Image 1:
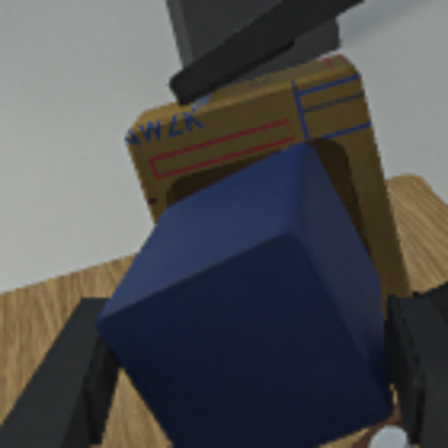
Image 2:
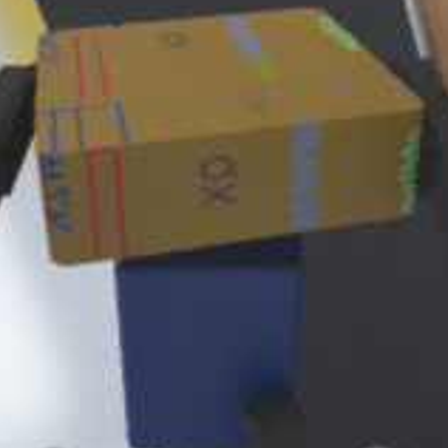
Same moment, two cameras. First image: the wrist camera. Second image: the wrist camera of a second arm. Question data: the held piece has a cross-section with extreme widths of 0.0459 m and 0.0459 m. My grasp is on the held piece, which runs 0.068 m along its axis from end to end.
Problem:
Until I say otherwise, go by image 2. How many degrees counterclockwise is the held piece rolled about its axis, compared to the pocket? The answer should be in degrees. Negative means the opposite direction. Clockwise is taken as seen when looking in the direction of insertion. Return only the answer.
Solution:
12.1
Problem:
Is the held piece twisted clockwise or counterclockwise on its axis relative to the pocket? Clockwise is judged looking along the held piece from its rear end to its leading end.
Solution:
Counterclockwise
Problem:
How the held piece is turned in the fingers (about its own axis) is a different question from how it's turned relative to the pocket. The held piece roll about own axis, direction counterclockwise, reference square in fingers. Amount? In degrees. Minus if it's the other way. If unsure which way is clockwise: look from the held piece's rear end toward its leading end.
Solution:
28.0
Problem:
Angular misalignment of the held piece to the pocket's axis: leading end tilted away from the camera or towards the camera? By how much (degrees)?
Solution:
5.4° towards
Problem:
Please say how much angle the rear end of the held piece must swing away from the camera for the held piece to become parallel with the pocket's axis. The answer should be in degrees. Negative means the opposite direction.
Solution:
-5.4
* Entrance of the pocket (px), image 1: (274, 244)
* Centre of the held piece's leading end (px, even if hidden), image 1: (271, 248)
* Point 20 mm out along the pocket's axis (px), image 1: (276, 268)
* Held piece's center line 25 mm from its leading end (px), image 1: (263, 284)
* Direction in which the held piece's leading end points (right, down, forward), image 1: [0.09, -0.39, 0.91]
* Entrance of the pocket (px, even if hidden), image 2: (222, 158)
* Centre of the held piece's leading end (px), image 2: (209, 205)
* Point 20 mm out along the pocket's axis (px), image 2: (223, 224)
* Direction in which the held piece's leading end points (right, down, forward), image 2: [0.00, -0.89, -0.46]
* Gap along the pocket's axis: 13.6 mm
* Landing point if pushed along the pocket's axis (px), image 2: (208, 160)
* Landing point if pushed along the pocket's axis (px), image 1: (270, 233)
